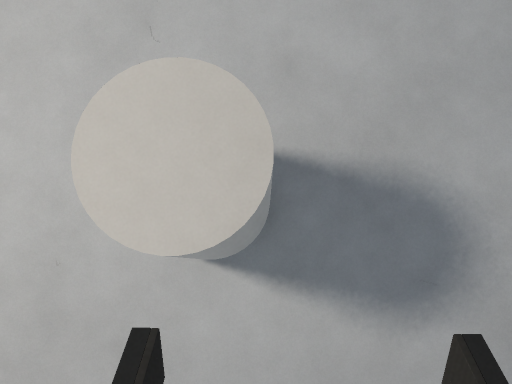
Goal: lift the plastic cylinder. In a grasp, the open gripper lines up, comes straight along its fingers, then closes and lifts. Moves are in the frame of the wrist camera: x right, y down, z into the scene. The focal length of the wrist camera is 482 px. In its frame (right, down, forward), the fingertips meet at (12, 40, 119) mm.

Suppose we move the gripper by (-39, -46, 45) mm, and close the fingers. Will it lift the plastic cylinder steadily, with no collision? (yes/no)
yes

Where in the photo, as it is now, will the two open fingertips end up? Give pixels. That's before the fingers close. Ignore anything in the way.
(75, 172) and (280, 175)

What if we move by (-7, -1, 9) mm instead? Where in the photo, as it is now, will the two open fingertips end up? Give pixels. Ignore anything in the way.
(142, 337) and (405, 343)

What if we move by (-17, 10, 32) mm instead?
(129, 351) and (352, 355)

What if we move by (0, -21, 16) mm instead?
(173, 260) and (424, 264)

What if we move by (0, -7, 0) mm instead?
(162, 322) and (446, 328)

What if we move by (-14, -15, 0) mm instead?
(106, 291) and (390, 296)

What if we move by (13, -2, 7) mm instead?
(215, 336) and (484, 341)
